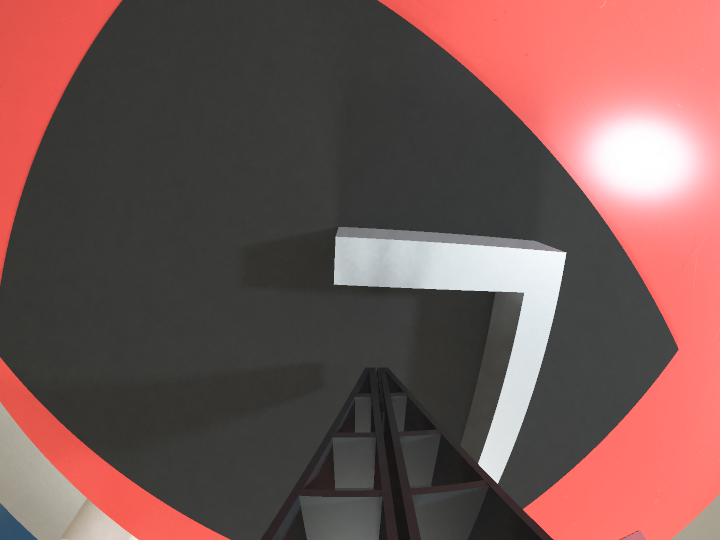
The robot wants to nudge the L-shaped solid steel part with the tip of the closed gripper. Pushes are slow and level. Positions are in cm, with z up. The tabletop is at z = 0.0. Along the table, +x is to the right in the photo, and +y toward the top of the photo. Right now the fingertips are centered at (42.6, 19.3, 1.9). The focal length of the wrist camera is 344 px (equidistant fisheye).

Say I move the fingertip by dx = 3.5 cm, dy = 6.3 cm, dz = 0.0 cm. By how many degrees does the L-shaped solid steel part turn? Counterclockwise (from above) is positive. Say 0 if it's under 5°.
-18
